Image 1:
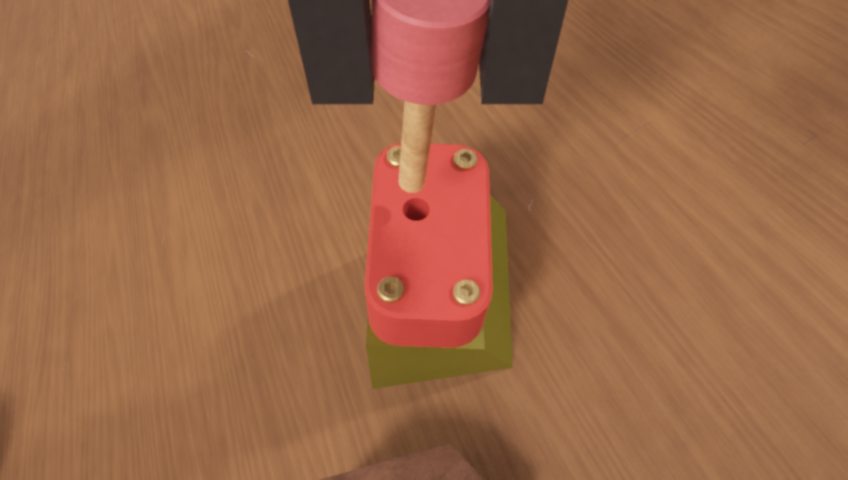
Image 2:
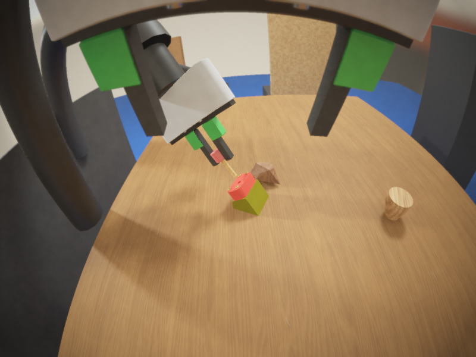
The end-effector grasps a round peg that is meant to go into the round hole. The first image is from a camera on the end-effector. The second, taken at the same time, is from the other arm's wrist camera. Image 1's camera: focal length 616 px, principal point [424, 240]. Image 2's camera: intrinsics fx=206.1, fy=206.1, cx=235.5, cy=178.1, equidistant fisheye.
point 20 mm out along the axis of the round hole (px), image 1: [418, 153]

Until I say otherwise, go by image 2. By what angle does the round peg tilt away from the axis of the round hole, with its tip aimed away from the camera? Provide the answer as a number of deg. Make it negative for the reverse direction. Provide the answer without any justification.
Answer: -1

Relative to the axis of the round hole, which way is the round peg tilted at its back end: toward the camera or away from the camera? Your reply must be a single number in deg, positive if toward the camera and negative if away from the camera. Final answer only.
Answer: -1

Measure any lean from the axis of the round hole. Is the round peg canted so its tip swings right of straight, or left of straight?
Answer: Right

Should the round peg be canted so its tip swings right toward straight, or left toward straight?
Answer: Left
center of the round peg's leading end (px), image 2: [235, 176]
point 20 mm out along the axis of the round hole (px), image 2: [231, 171]
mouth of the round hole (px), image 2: [239, 182]
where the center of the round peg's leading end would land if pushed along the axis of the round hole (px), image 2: [239, 181]
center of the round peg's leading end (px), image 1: [412, 181]

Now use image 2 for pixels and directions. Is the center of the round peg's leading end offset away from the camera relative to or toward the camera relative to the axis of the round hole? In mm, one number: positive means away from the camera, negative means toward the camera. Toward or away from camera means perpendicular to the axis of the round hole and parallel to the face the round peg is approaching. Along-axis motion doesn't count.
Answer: -1

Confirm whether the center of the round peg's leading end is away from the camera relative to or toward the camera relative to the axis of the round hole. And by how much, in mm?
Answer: toward, 1 mm
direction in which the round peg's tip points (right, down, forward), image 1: [-0.08, 0.51, 0.86]
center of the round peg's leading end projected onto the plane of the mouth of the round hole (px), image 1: [411, 210]
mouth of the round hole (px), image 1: [416, 209]
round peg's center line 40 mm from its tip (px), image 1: [429, 21]
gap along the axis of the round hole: 11 mm

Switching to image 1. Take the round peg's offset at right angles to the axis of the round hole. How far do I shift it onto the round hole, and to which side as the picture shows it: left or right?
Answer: 1 mm to the right

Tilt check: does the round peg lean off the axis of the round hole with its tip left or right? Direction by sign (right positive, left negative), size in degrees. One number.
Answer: -3

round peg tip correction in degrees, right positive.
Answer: 3
